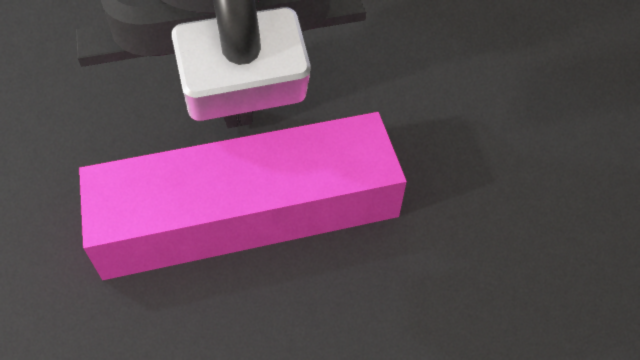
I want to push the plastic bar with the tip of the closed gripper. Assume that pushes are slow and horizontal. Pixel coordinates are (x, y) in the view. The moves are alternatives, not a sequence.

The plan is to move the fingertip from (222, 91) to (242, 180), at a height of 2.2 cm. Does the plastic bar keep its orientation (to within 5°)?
Yes.

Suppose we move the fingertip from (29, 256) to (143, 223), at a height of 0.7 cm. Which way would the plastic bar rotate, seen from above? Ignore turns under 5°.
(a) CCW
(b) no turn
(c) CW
b

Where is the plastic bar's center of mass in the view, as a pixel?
(245, 193)

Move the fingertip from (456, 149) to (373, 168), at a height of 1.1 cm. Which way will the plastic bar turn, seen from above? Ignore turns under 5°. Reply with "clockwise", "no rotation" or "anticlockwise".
no rotation

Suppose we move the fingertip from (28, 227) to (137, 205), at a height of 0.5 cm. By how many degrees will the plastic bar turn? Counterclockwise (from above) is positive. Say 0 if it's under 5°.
0

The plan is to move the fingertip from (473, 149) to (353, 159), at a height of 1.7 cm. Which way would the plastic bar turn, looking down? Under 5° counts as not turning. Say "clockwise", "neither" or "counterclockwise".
neither

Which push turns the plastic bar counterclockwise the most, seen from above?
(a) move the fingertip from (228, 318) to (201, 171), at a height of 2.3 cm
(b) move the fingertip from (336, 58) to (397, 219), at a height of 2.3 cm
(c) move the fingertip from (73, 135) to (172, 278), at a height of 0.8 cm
(c)
